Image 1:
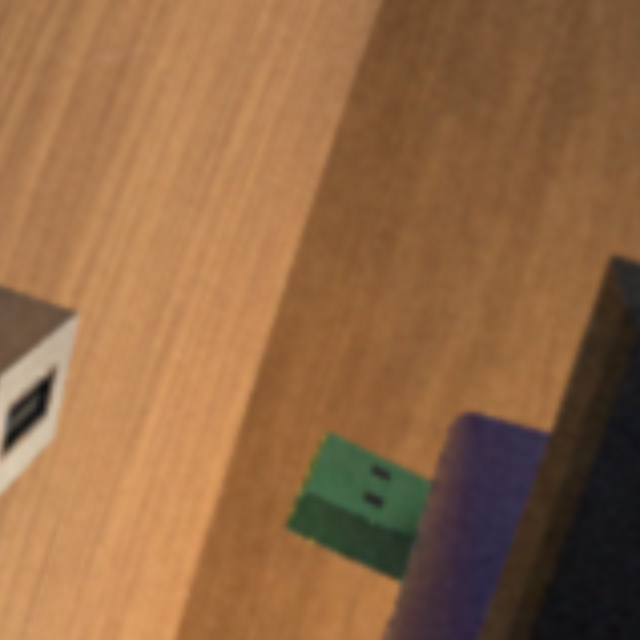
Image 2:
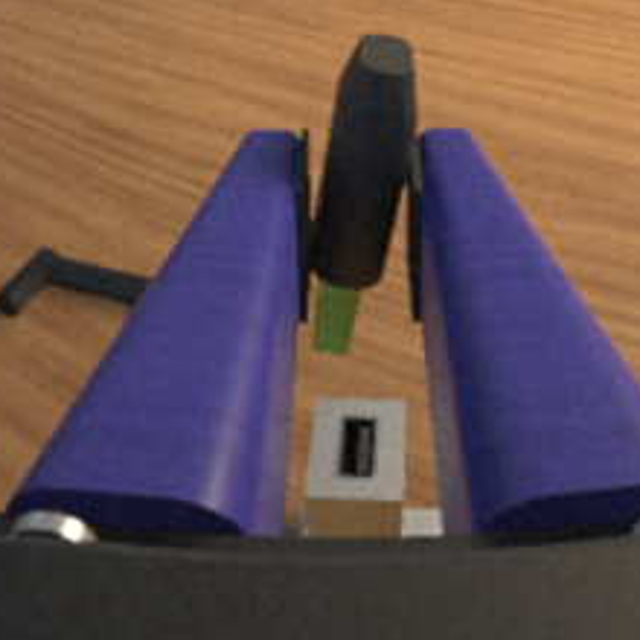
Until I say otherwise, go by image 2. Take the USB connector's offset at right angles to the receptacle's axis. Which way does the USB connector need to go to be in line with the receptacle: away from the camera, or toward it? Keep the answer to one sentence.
It needs to go away from the camera.
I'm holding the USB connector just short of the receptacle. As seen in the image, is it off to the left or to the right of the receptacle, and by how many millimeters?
To the left, 3 mm
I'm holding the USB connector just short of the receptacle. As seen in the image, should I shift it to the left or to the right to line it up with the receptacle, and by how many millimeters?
To the right, 3 mm
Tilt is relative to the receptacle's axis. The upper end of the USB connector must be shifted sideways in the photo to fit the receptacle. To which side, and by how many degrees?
Left, 10°
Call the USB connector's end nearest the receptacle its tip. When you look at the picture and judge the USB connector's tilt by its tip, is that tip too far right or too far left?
The tip is too far left.
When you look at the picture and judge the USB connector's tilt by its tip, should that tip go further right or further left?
The tip should go further right.
